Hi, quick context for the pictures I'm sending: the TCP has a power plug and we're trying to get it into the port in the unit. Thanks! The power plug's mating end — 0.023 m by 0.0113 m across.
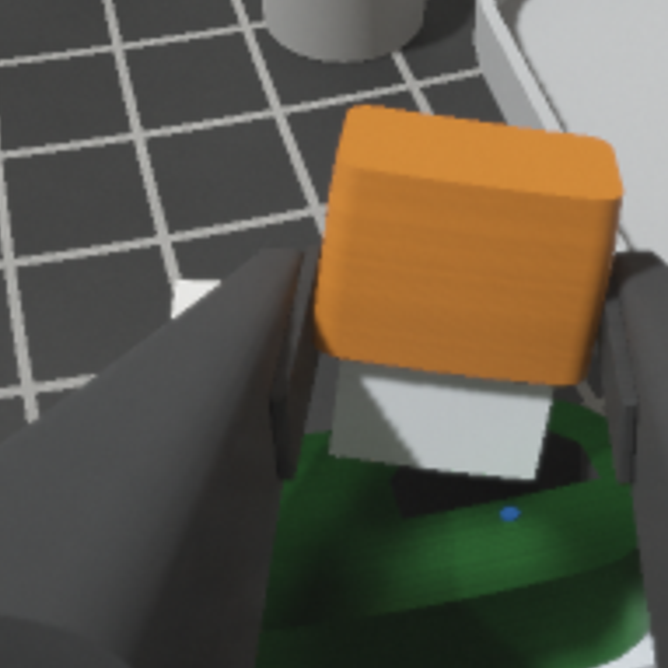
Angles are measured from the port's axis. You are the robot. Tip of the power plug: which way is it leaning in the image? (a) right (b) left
b
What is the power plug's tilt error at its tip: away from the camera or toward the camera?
The tip is off by 3° toward the camera.
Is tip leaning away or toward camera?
toward
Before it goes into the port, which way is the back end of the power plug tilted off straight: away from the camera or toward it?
The back end is tilted 3° away from the camera.
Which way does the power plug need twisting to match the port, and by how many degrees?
Counterclockwise, 15°
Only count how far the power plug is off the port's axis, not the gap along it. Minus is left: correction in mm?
6.3 mm
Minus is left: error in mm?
-6.3 mm
